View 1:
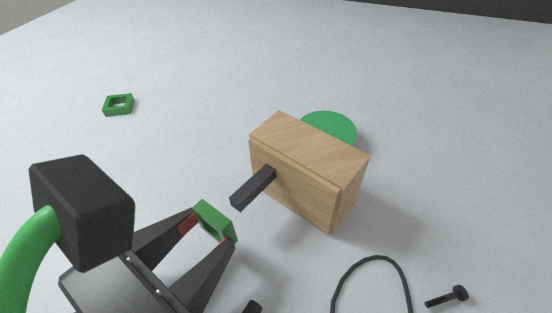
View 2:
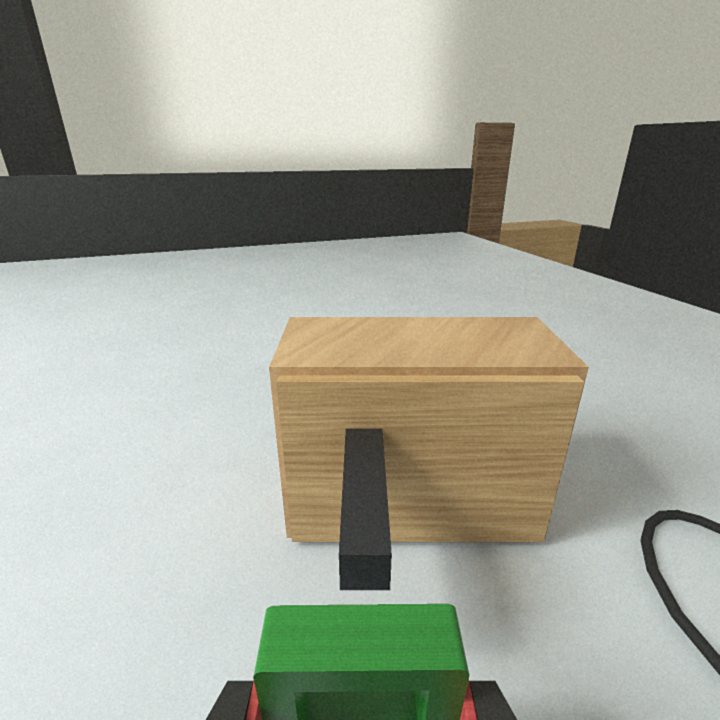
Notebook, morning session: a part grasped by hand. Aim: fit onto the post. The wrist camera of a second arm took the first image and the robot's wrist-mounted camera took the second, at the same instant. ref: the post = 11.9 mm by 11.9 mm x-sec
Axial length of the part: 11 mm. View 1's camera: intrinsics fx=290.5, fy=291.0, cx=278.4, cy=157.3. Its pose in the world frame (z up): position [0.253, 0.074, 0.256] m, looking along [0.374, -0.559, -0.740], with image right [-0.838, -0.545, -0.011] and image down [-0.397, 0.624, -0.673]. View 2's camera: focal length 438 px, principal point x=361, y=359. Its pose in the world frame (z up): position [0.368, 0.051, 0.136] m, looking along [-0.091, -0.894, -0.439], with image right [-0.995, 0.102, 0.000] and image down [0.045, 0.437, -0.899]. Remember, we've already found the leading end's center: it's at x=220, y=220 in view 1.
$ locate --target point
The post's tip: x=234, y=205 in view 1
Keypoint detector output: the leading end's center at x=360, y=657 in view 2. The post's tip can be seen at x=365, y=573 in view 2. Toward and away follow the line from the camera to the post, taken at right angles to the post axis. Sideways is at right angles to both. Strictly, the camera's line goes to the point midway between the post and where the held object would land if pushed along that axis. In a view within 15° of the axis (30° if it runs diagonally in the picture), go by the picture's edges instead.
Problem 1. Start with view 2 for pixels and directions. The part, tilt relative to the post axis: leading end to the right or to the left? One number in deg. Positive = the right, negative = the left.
-1

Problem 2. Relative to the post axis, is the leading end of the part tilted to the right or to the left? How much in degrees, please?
1° left

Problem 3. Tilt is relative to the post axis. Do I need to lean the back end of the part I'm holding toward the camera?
Yes.

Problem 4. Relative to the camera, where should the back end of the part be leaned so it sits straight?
Toward the camera

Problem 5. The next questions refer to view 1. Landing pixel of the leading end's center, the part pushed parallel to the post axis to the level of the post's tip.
x=234, y=206

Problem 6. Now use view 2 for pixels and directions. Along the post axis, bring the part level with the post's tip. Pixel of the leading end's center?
x=361, y=584

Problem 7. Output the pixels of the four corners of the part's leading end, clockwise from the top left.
x=264, y=604, x=456, y=602, x=440, y=701, x=281, y=703

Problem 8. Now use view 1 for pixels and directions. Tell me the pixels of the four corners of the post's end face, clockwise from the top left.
x=228, y=197, x=238, y=204, x=240, y=212, x=230, y=205

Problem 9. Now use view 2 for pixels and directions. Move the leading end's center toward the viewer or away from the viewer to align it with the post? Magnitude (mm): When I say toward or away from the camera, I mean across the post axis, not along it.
3.7 mm toward

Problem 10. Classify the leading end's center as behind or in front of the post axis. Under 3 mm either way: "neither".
behind

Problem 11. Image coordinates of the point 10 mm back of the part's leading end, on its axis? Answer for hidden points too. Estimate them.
x=361, y=717

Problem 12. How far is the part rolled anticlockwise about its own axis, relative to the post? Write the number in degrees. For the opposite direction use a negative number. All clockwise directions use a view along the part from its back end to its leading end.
0

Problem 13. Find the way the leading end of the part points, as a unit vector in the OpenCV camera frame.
[-0.01, -0.47, 0.88]

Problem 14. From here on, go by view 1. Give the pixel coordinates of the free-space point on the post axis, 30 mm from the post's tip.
x=207, y=230

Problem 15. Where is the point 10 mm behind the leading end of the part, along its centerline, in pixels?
x=211, y=228

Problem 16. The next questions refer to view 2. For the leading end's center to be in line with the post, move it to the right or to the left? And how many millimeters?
1.0 mm right

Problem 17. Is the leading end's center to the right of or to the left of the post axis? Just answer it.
left

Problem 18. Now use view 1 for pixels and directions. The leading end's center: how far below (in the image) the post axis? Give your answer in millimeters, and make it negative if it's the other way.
1.0

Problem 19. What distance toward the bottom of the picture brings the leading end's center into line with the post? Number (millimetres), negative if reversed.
-1.0

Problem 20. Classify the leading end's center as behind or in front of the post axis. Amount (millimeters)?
3.7 mm behind

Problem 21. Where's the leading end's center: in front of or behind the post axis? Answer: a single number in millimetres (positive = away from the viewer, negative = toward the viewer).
3.7
